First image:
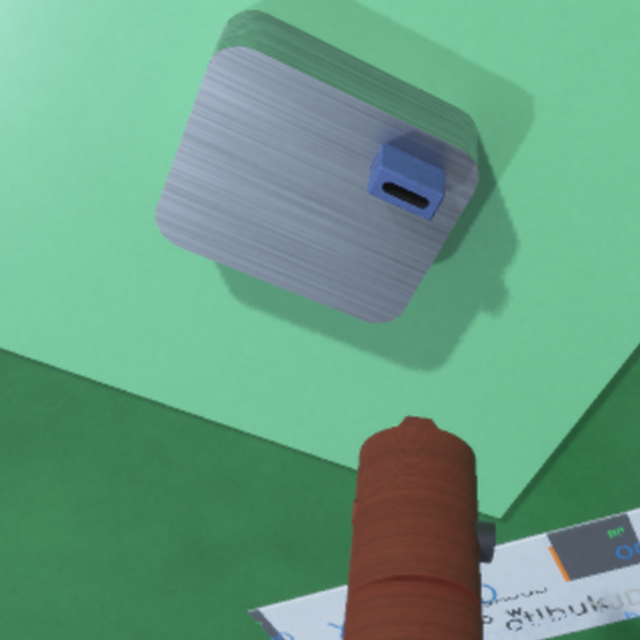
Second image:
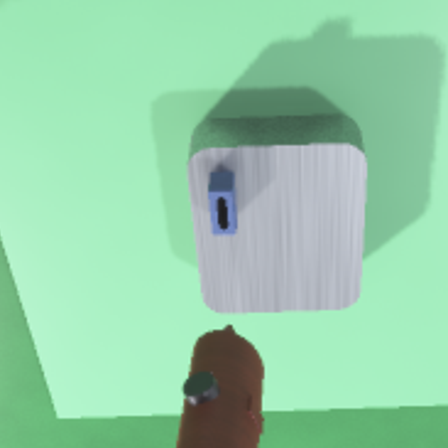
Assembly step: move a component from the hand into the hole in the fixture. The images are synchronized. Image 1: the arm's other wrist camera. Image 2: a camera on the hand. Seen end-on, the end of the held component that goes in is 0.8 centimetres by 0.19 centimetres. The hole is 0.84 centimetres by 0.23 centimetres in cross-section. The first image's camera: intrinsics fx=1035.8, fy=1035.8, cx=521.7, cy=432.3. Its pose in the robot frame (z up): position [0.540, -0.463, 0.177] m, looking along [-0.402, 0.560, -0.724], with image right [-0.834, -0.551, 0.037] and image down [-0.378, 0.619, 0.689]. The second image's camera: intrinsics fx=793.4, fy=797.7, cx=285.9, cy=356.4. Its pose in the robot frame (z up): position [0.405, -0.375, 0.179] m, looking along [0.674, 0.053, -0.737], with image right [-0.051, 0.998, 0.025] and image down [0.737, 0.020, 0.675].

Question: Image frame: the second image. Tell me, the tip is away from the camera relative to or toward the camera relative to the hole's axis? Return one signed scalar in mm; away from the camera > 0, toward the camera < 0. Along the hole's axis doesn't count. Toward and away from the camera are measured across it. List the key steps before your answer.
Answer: The second image: tip at [232, 331], hole at [222, 213]
The first image: tip at [419, 419], hole at [405, 195]
Let g be the gap along the axis, d the offset away from the second image's camera, and s the offset to the right in the second image
s ≈ 3.1 mm
In the second image it looks 20.1 mm out along the axis: 0.54 g + 0.84 d - 0.01 s = 20.1
In the first image it looks 29.4 mm out along the axis: 0.51 g - 0.39 d + 0.76 s = 29.4
Solving: g = 47.8 mm, d = -6.8 mm
=> -6.8
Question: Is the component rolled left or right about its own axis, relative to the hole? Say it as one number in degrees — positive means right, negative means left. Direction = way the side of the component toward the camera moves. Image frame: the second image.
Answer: -17
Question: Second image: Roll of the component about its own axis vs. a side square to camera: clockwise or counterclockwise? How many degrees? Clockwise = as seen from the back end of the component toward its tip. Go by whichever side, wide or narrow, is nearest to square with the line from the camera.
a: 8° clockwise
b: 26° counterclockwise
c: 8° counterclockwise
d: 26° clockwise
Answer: b
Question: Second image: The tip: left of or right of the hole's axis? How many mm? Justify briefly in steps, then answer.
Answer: Tip at [232, 331], hole at [222, 213]
Gap along the axis ≈ 47.8 mm
Pushed straight in, it lands at [237, 189]
Its miss has a component of 14.2 px right
Scale that way ≈ 4.52 px/mm
Offset = 14.2 / 4.52 = 3.1 mm
=> Right, 3.1 mm
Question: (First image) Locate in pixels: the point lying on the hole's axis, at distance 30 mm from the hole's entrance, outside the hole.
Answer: [396, 304]
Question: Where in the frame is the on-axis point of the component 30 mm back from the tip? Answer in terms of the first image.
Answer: [415, 587]
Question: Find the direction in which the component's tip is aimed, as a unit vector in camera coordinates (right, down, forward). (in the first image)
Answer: [-0.06, -0.65, 0.76]
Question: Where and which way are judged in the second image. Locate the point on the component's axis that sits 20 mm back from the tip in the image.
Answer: [222, 416]
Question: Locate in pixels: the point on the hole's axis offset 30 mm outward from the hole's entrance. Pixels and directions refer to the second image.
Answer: [217, 296]
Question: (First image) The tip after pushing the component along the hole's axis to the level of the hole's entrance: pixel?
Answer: [429, 228]
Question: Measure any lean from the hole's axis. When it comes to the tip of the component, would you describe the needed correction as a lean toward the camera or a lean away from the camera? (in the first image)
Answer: Toward
